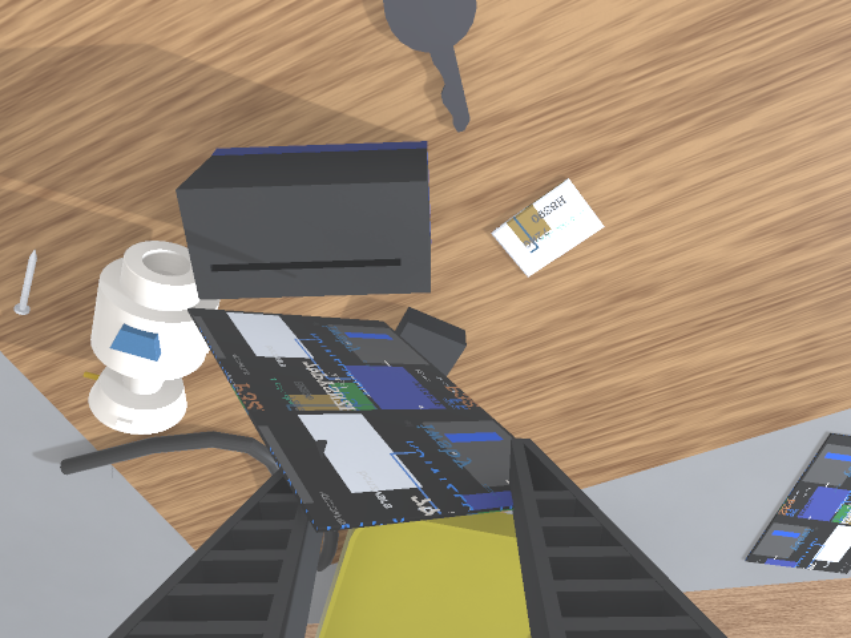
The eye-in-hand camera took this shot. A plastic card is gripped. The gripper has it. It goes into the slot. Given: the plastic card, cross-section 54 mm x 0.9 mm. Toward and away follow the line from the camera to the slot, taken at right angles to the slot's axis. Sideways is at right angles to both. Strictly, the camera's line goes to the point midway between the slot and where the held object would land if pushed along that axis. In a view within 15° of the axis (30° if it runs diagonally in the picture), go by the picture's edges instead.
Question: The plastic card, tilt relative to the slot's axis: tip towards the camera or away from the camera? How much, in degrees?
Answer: 14° away
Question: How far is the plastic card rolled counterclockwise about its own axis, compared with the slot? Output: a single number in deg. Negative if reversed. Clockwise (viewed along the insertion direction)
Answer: -20
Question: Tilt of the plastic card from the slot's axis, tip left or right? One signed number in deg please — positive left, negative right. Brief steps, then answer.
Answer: Tip at (293, 316)
50 mm back along its center line: (374, 408)
If it were straight, that would be at (249, 433)
The difference has a component of 108.8 px right
At about 4.96 px/mm, that's 108.8 / 4.96 = 21.9 mm
Its rear end leans asin(21.9 / 50) = 26° that way, so its tip points left
Answer: 26
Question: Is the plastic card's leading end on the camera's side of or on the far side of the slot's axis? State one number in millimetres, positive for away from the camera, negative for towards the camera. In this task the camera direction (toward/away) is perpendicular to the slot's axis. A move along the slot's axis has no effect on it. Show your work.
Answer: Tip at (293, 316), slot at (305, 265)
Gap along the axis ≈ 23.9 mm
Pushed straight in, it lands at (307, 278)
Its miss has a component of 11.3 px away from the camera
Scale that way ≈ 3.09 px/mm
Offset = 11.3 / 3.09 = 3.7 mm
Answer: 3.7
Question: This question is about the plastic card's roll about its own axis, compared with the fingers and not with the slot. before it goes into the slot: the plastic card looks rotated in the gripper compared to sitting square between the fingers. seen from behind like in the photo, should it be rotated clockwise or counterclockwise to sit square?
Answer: counterclockwise
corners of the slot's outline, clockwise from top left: (210, 264), (399, 258), (400, 265), (211, 271)
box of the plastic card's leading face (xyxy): [193, 307, 378, 323]
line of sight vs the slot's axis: 26°
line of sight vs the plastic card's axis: 30°
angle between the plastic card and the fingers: 29°
